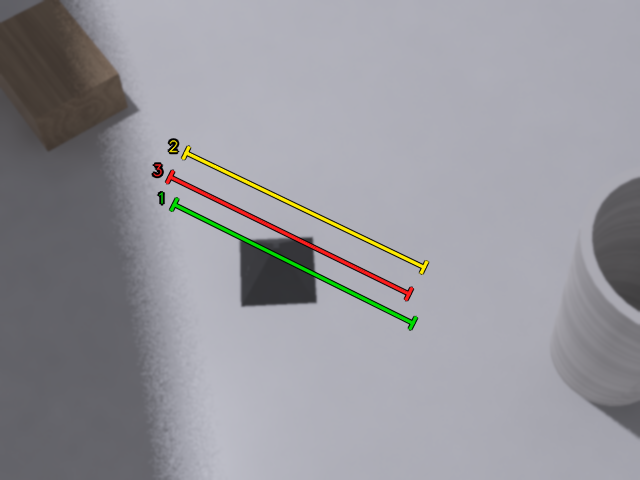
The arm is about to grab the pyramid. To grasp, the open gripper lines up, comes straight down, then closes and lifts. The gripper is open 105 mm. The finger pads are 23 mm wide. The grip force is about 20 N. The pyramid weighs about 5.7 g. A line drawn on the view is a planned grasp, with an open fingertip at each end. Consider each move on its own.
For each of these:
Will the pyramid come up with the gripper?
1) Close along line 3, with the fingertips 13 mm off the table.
No
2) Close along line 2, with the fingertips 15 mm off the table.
No
